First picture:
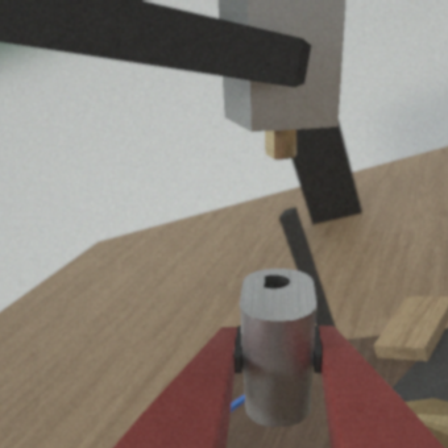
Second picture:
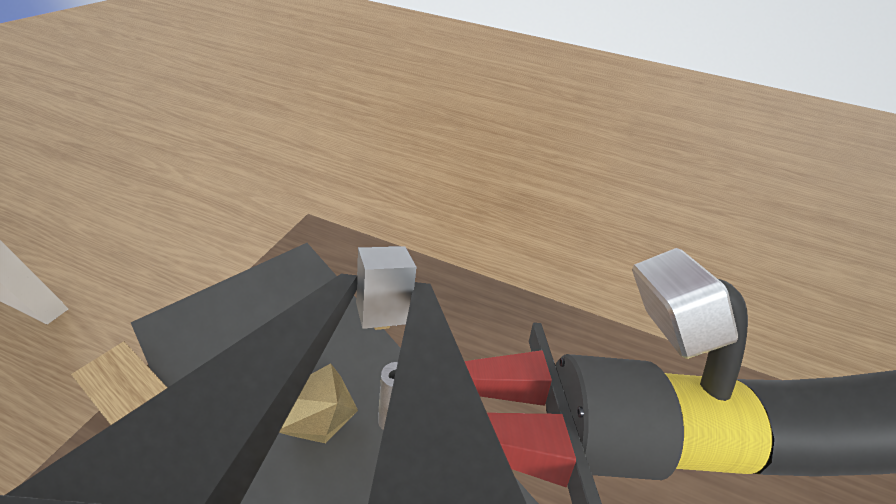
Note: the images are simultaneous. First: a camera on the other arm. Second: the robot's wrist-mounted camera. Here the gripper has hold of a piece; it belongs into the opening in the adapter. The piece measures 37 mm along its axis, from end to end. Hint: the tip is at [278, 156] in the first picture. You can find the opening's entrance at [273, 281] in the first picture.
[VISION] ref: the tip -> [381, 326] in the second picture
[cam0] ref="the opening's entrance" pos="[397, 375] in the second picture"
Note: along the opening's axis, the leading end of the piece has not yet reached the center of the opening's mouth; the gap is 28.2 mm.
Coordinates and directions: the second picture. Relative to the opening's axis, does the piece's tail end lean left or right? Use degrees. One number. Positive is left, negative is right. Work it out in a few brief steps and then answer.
Tip at [381, 326]
30 mm back along its center line: [385, 271]
If it were straight, that would be at [385, 271]
The difference has a component of 0.0 px left
At about 2.3 px/mm, that's 0.0 / 2.3 = 0.0 mm
Its tail end leans asin(0.0 / 30) = 0° that way
So: 0
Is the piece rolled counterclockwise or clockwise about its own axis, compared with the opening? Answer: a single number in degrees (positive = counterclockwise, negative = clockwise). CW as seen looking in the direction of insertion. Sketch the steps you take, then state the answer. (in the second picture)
Across its tip, its midline runs from [373, 327] to [389, 325]
Matched to the opening, that would run from [373, 325] to [389, 327]
So it's rolled about 20° counterclockwise
So: 20
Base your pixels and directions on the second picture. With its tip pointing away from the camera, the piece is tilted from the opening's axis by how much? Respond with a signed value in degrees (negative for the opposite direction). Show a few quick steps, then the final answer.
Tip at [381, 326]
30 mm back along its center line: [385, 271]
If it were straight, that would be at [385, 271]
The difference has a component of 0.0 px away from the camera
At about 1.13 px/mm, that's 0.0 / 1.13 = 0.0 mm
Its tail end leans asin(0.0 / 30) = 0° that way
So: 0
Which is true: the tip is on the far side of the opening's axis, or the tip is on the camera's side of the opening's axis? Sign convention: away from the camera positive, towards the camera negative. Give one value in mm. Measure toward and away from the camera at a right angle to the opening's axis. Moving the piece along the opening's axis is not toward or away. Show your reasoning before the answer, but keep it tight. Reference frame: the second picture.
The second picture: tip at [381, 326], opening at [397, 375]
The first picture: tip at [278, 156], opening at [273, 281]
Let g be the gap along the axis, d the offset away from the second picture's camera, and s the offset to the right in the second picture
s ≈ -9.5 mm
In the second picture it looks 21.6 mm out along the axis: 0.72 g + 0.69 d + 0.02 s = 21.6
In the first picture it looks 1.4 mm across the axis (right is positive): 1.0 d + 0.08 s = 1.4
Solving: g = 28.2 mm, d = 2.2 mm
So: 2.2
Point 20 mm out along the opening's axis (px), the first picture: [273, 202]
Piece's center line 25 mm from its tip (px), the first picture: [278, 29]
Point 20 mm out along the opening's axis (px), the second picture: [400, 344]
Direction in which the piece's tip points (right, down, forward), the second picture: [-0.13, 0.89, 0.43]
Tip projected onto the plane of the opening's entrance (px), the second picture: [378, 371]
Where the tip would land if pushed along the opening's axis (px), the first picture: [278, 266]
